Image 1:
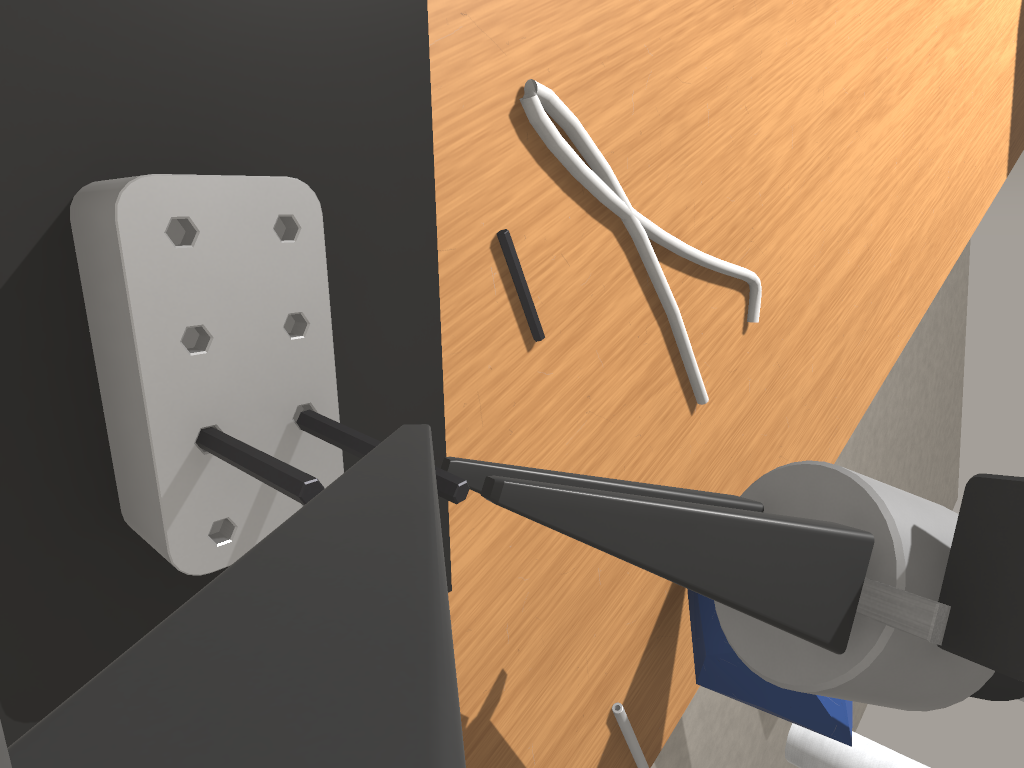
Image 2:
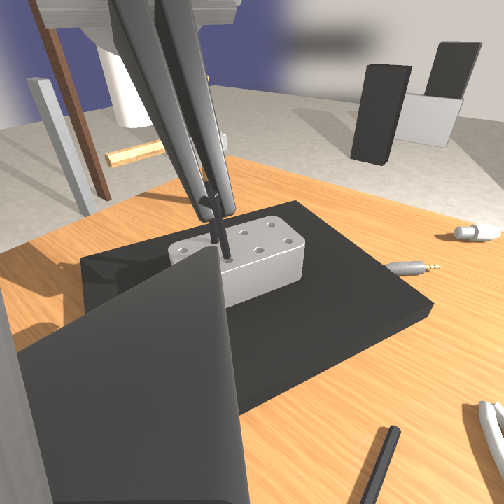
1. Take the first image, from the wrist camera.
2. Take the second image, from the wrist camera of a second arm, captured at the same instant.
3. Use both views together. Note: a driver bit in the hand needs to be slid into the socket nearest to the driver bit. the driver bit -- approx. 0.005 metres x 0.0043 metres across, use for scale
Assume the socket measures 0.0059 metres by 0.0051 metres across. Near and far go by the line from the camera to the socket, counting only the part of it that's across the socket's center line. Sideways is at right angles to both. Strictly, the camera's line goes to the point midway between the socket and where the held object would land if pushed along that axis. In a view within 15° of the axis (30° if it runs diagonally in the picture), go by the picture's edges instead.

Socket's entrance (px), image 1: (305, 416)
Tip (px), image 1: (304, 419)
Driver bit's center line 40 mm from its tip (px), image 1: (434, 479)
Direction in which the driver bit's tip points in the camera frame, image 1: [-0.80, -0.28, 0.53]
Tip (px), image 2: (227, 256)
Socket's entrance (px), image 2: (228, 260)
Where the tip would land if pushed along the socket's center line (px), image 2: (227, 259)
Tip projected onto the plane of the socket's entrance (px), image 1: (300, 417)
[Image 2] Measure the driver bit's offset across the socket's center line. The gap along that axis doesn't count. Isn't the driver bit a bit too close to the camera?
No
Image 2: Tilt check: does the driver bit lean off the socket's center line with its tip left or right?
Right
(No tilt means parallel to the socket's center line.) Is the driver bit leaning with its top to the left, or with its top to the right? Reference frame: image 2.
Top to the left
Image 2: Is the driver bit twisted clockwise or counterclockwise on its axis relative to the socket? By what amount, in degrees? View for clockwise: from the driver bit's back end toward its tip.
0.0 degrees
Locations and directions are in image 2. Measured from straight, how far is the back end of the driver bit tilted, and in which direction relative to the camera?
10.8°, toward the camera
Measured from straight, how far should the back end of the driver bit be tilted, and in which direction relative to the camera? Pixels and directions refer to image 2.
10.8°, away from the camera
